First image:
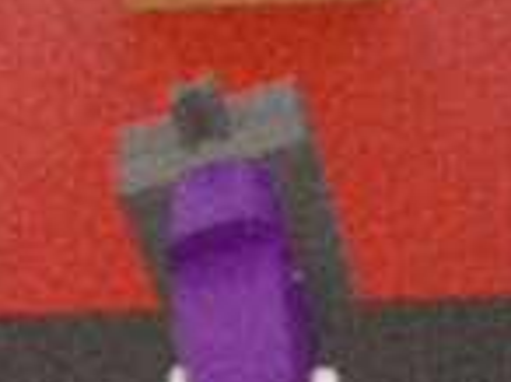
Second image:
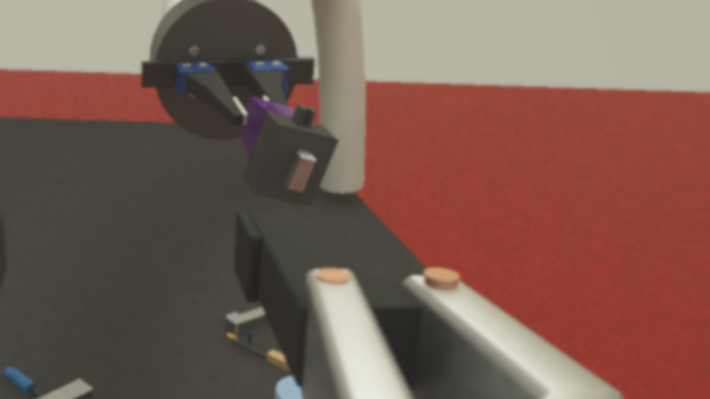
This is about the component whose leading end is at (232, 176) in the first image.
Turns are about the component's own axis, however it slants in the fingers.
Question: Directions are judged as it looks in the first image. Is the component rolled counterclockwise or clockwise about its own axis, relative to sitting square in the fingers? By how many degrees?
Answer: Counterclockwise, 17 deg
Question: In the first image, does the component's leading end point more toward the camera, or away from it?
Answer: Away
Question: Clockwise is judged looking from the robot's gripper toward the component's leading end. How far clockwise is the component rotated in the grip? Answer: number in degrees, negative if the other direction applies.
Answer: -17
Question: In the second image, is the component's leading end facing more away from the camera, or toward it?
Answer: Toward
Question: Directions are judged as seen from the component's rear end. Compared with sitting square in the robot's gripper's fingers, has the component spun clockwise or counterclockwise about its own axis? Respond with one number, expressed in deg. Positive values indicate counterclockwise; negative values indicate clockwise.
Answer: +17
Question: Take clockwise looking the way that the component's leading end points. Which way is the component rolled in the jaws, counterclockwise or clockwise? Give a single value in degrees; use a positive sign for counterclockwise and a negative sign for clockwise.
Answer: +17
